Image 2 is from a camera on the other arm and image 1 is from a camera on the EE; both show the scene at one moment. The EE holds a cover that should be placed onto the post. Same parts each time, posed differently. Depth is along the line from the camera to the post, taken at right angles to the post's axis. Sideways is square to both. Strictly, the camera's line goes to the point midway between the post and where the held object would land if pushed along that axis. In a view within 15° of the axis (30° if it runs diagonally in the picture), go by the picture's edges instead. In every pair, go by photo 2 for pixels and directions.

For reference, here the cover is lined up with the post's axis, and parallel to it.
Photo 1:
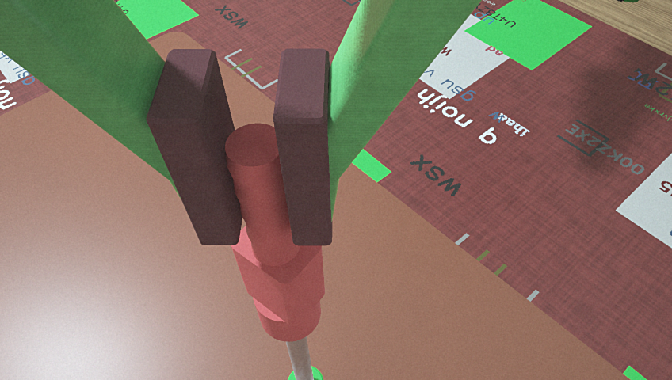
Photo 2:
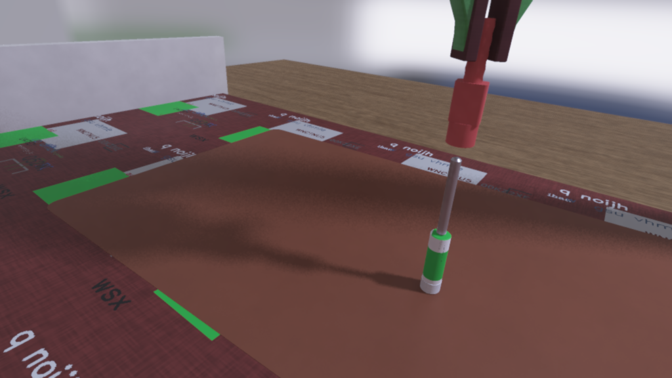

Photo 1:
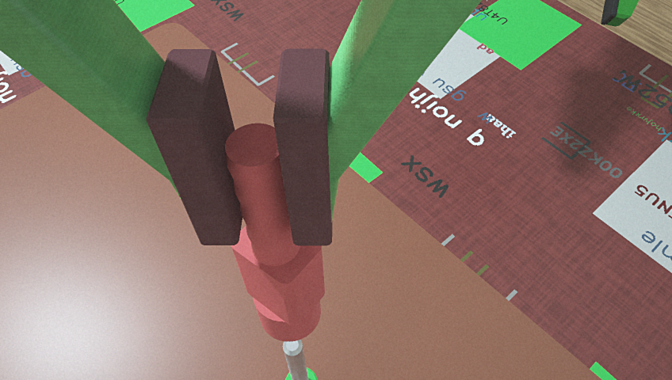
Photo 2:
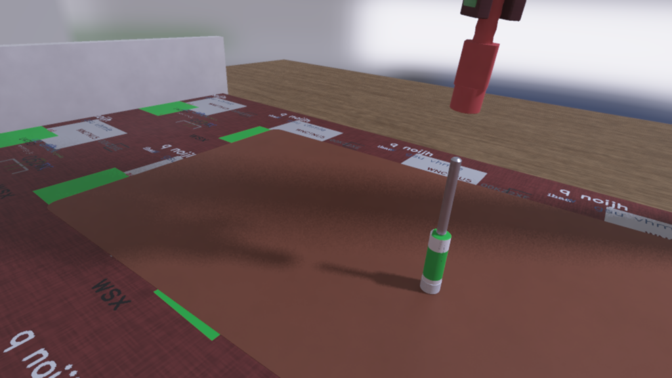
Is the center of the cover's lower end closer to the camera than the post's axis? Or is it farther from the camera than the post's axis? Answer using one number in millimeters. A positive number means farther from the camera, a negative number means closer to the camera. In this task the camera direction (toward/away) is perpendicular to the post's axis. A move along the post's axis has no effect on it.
-0.8
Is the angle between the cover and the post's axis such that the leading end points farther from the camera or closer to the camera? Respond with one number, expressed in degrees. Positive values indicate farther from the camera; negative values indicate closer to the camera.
3
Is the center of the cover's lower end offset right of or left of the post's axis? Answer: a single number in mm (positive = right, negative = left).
-1.1
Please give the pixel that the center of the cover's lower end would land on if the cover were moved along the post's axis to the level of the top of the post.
x=454, y=158

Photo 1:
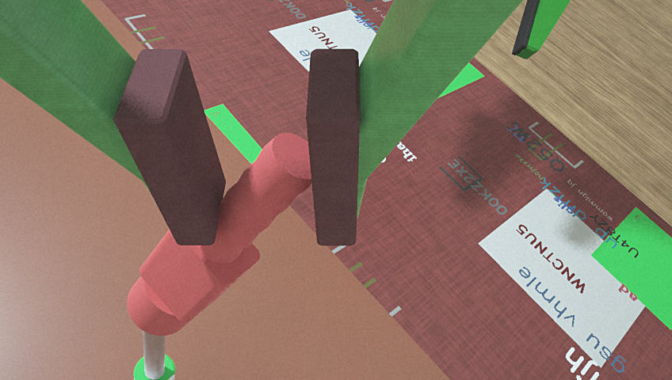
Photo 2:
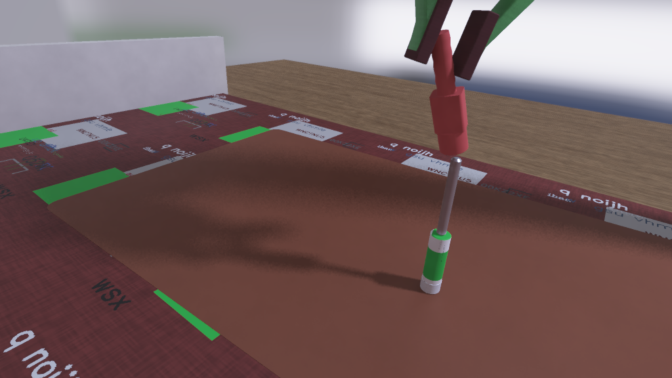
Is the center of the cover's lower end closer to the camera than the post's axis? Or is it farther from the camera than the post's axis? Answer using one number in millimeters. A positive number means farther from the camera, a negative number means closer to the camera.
0.7
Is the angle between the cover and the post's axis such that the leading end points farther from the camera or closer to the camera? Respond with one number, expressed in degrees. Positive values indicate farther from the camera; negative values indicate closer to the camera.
11
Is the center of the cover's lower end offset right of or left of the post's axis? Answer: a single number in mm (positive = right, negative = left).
-2.5
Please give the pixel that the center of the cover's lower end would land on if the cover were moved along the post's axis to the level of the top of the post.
x=452, y=156

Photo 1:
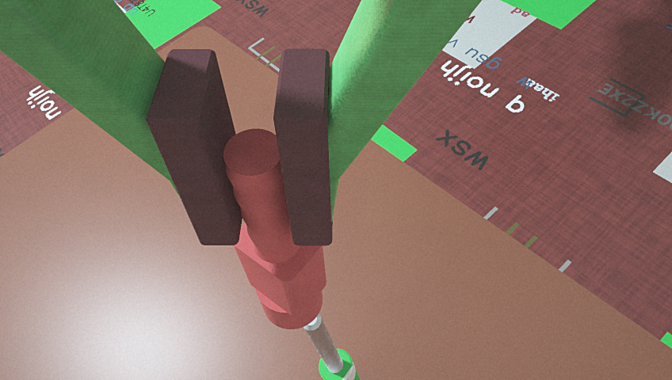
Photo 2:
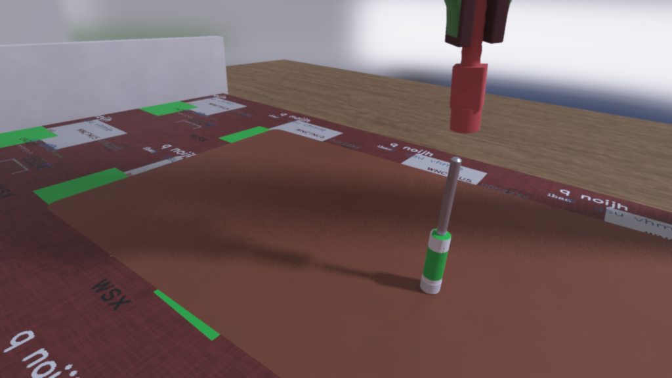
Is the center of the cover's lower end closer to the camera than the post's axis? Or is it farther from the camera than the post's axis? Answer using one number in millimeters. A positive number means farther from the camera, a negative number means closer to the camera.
1.4
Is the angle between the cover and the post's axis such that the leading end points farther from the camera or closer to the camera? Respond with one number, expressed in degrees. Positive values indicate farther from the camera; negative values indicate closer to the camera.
3
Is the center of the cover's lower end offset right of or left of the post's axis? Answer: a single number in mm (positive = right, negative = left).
0.9
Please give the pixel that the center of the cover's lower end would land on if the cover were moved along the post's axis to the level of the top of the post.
x=458, y=157

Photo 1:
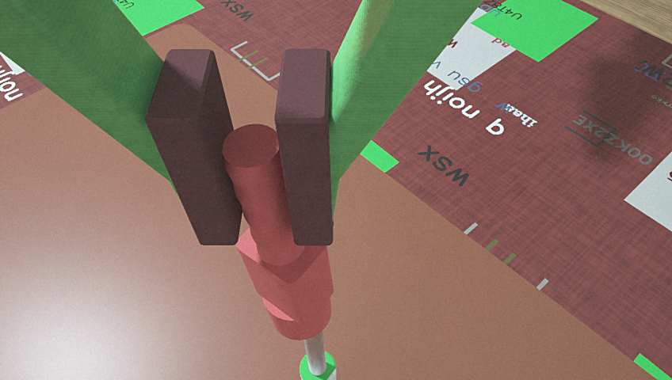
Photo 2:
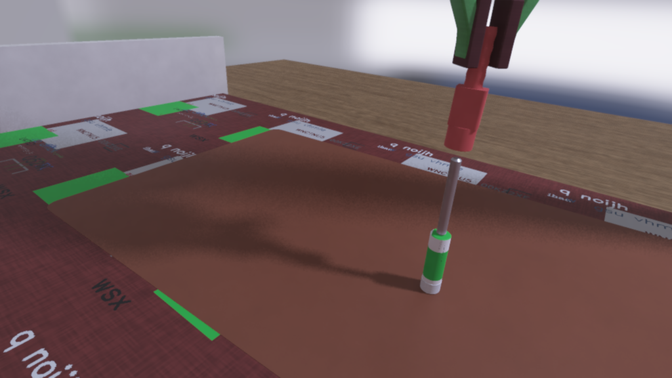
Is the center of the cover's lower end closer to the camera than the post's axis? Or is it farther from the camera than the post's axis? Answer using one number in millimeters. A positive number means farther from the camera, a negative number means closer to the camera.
4.0
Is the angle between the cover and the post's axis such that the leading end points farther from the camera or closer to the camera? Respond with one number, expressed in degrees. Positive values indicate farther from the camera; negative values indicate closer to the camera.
-2
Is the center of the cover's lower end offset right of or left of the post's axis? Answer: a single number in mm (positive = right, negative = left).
-0.6
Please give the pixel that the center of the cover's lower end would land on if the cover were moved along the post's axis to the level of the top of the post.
x=456, y=155

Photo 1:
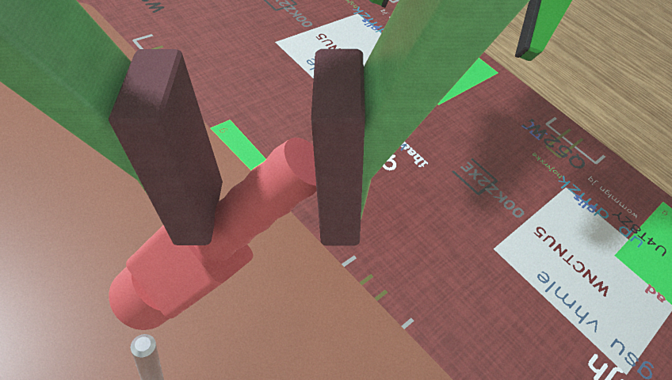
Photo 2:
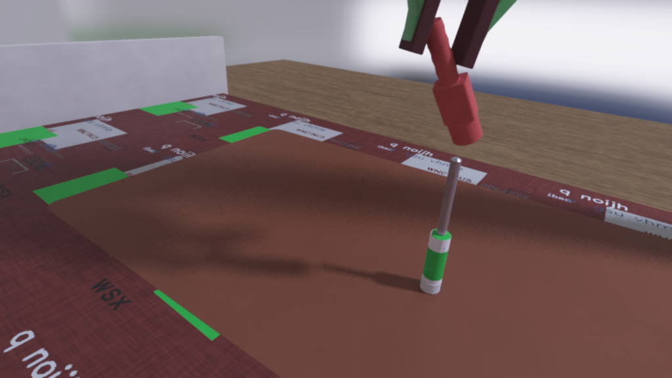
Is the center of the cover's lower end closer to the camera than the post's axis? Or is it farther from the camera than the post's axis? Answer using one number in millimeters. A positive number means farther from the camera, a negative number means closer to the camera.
-4.8
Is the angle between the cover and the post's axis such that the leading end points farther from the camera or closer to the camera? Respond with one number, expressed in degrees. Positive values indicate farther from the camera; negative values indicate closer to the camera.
18
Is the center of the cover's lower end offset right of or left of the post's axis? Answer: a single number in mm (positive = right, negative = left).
3.2
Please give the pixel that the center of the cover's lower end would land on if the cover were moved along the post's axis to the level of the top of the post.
x=461, y=162
